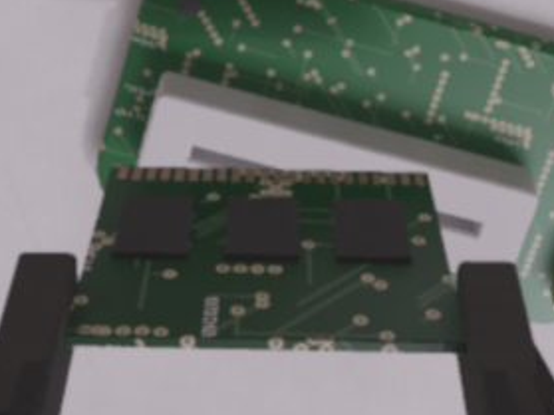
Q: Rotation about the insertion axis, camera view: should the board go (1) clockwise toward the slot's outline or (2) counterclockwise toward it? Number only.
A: 1
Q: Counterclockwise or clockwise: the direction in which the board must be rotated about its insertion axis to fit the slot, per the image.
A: clockwise
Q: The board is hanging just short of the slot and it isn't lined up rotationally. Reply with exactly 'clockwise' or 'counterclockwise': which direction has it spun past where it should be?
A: counterclockwise
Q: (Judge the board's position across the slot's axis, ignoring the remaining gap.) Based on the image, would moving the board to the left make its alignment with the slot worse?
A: Yes
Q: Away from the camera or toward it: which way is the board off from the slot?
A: toward
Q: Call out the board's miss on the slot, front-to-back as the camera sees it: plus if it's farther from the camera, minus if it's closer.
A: -9.2 mm
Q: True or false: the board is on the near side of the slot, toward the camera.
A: True
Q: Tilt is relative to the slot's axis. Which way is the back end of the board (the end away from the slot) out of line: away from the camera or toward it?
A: Toward it
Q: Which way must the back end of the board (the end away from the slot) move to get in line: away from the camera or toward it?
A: Away from the camera
